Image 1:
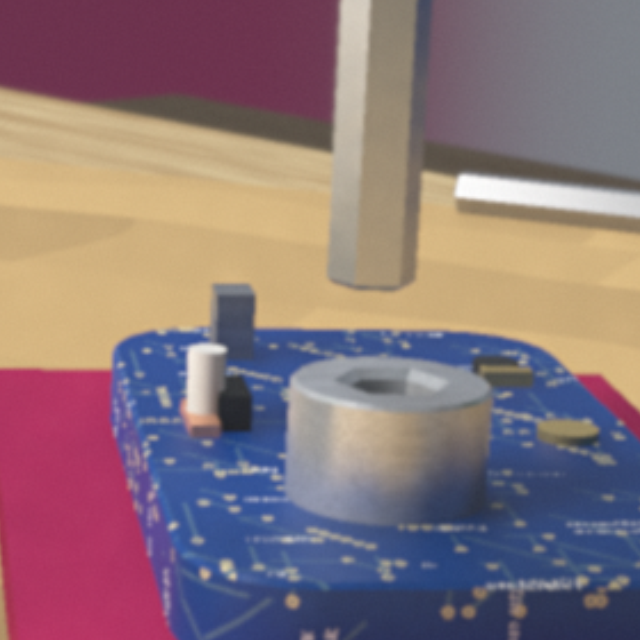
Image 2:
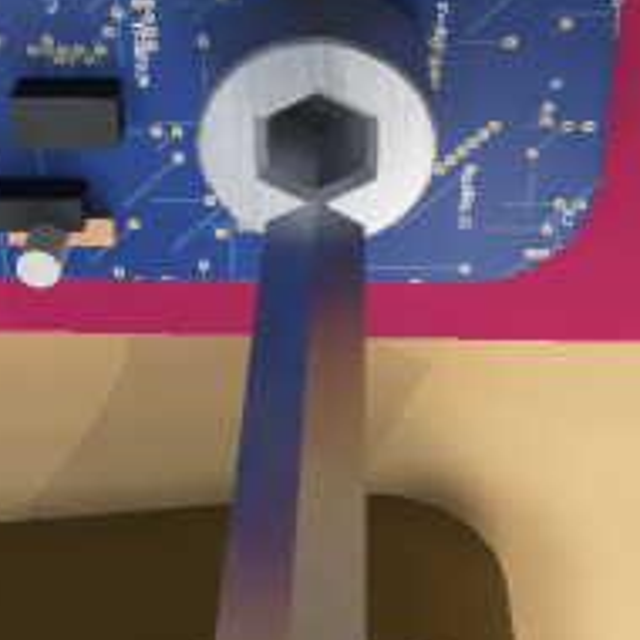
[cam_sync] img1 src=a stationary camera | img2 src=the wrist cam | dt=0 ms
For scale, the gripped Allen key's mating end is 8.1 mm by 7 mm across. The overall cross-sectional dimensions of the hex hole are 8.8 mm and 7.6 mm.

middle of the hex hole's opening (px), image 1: [391, 381]
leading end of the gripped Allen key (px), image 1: [371, 283]
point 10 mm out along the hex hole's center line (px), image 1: [398, 273]
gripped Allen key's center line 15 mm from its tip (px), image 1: [380, 117]
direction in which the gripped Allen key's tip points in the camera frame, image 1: [-0.05, 0.98, 0.19]
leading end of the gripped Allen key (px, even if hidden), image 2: [315, 243]
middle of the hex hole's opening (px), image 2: [316, 148]
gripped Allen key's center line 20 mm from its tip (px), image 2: [302, 445]
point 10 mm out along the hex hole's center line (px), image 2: [313, 223]
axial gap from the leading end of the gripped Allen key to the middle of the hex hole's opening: 9.0 mm
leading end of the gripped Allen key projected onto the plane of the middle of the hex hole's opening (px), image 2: [317, 175]
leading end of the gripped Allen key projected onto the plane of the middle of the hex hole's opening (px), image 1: [365, 381]
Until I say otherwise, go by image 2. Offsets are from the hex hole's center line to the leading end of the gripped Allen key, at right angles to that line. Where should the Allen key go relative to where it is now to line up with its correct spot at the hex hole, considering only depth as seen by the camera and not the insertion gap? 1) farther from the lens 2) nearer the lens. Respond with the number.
2
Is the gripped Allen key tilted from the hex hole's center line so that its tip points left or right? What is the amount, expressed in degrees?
1° right
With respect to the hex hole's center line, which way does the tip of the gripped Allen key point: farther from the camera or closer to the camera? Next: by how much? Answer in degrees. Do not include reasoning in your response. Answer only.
0°
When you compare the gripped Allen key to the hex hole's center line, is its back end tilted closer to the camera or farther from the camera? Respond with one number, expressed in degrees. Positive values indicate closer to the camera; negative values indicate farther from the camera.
0
